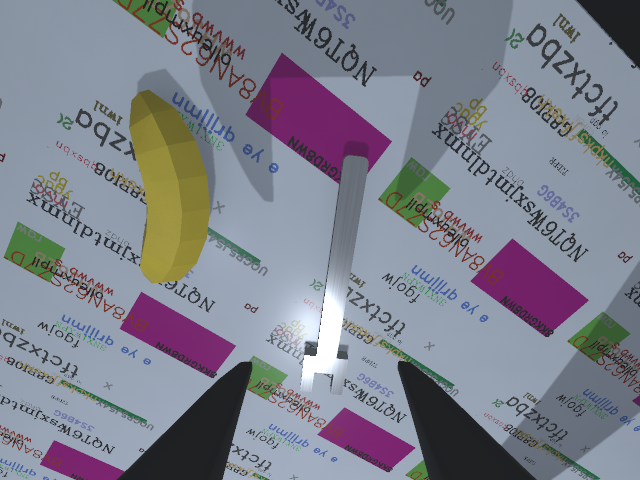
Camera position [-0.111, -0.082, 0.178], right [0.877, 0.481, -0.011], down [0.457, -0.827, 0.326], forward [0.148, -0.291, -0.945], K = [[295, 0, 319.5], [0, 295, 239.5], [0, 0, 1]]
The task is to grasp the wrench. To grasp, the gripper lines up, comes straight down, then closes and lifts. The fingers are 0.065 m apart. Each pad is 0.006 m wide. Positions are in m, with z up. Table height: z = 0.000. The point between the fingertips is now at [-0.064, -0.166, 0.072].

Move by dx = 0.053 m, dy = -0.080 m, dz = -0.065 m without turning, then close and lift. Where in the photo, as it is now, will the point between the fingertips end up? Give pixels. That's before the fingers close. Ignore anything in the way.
[333, 404]

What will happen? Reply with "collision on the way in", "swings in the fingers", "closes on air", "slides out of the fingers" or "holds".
closes on air

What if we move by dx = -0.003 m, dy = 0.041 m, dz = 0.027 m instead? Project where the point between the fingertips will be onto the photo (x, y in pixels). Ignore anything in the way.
[377, 332]

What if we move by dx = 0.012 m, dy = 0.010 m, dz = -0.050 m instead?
[349, 301]
